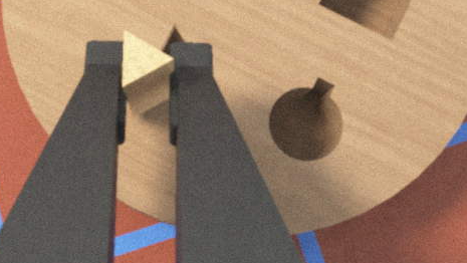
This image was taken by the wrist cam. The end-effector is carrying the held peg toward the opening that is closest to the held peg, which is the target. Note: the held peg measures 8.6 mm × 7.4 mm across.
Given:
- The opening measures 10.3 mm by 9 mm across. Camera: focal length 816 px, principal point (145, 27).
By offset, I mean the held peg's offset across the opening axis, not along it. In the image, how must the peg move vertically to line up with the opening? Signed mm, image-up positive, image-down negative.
+7 mm

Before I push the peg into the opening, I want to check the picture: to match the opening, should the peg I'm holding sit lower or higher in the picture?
higher

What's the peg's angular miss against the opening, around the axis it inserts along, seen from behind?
26.8 degrees counterclockwise

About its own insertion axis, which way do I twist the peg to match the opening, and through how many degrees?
Clockwise, through 26.8 degrees.

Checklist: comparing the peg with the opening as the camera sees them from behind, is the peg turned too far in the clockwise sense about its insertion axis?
No

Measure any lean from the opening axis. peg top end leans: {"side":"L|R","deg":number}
{"side":"L","deg":1.7}

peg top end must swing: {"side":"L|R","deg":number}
{"side":"R","deg":1.7}

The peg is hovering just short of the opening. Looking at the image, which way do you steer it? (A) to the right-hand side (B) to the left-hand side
A

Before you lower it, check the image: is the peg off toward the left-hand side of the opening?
Yes
